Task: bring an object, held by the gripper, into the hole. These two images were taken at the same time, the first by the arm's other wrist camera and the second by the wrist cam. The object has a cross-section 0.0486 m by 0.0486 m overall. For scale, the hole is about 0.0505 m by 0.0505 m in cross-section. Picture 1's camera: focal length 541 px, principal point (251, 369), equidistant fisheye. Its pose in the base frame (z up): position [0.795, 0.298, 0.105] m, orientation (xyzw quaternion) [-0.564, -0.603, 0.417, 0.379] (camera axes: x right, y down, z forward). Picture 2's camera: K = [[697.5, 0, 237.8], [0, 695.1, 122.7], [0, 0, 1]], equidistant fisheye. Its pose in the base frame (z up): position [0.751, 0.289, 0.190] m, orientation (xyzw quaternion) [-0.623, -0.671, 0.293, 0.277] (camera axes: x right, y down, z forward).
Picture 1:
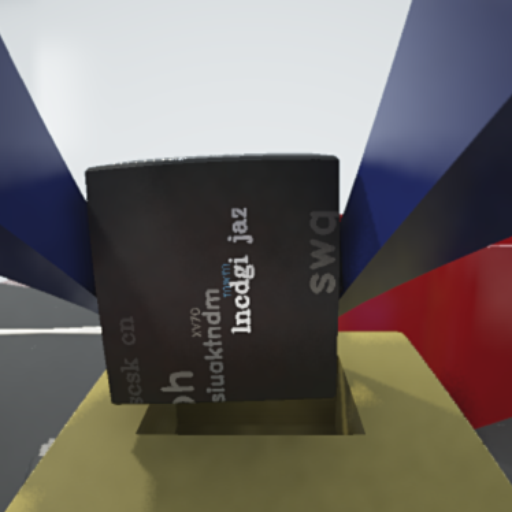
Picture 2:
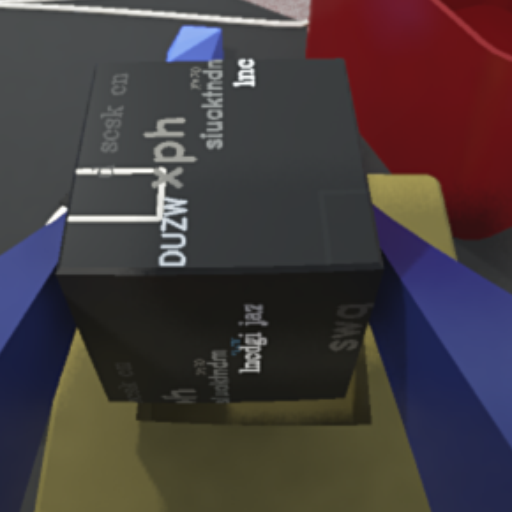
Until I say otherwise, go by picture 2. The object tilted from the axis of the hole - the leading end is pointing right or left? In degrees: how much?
1 degree right

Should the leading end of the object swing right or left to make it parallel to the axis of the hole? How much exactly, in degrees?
1 degree left

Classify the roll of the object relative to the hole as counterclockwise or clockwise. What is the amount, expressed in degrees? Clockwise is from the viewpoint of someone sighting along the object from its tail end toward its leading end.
2 degrees counterclockwise

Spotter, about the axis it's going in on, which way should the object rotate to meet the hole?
Clockwise

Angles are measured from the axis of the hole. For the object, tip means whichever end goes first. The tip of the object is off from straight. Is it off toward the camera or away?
away

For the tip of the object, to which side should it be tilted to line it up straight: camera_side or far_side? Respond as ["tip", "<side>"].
["tip", "camera_side"]

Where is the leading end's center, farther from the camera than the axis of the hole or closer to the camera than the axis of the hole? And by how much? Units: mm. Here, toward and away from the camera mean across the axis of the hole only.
1.1 mm farther

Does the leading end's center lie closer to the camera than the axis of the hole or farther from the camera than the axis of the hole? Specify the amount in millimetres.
1.1 mm farther

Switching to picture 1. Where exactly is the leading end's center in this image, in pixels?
(225, 360)

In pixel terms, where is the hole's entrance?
(252, 389)

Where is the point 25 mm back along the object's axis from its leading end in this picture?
(221, 263)

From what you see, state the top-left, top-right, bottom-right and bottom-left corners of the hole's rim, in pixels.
(172, 356), (338, 355), (365, 434), (135, 434)

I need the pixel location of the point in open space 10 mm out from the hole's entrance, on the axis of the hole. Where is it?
(252, 352)

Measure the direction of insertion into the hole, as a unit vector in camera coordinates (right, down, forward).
[0.01, 0.93, 0.36]

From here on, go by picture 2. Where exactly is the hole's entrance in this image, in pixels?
(255, 326)

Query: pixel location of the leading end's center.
(225, 304)

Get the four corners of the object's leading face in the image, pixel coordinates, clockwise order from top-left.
(129, 222), (321, 219), (340, 396), (113, 400)

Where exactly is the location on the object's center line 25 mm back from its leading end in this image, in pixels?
(222, 240)

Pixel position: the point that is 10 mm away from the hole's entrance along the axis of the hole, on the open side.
(256, 303)

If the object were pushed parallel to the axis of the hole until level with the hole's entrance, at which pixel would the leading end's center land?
(226, 321)

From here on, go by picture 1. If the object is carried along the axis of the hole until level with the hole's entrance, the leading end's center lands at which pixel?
(226, 387)
